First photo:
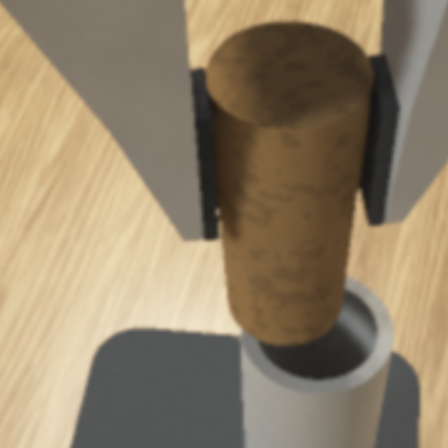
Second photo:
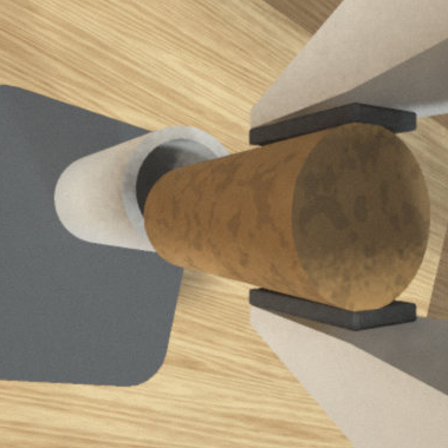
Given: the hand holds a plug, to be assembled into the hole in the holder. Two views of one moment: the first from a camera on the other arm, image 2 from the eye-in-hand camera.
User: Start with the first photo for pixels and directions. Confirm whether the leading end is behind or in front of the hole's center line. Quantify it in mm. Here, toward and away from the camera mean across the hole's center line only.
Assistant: 0.9 mm behind

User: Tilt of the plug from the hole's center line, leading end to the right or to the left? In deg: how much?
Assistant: 0°

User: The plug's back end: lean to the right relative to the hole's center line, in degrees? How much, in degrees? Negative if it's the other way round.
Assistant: 0

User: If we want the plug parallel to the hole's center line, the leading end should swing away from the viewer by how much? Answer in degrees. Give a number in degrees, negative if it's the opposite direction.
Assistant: 1
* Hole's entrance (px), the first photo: (316, 329)
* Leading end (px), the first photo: (285, 298)
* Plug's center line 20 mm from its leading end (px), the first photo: (286, 214)
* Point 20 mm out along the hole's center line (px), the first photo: (322, 252)
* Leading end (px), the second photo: (192, 217)
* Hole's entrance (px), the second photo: (185, 190)
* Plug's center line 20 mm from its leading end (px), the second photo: (248, 216)
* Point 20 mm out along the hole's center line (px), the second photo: (236, 185)
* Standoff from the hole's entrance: 7.0 mm
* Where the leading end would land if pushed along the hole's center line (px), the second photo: (176, 217)
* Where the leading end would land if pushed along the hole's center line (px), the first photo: (284, 323)
